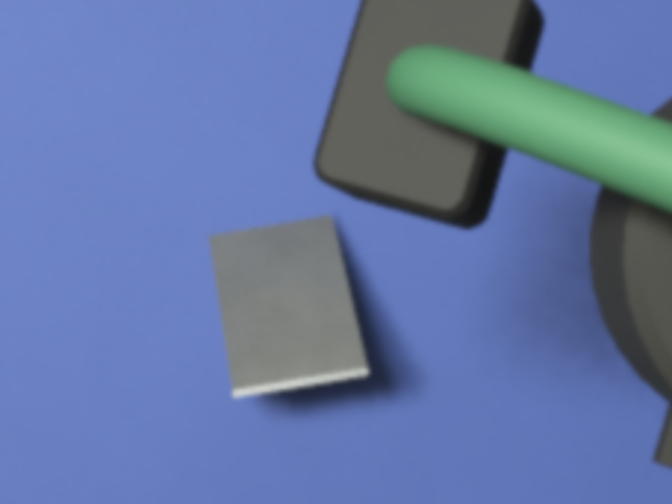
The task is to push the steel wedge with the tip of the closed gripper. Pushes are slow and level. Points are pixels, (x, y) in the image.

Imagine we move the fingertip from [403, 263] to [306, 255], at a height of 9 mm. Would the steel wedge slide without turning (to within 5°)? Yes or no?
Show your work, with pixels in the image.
In the image, it goes mostly left.
The center of mass is at [287, 322].
The push's line passes above the center of mass.
Pushing left, above the center of mass, turns it counterclockwise.
Answer: No
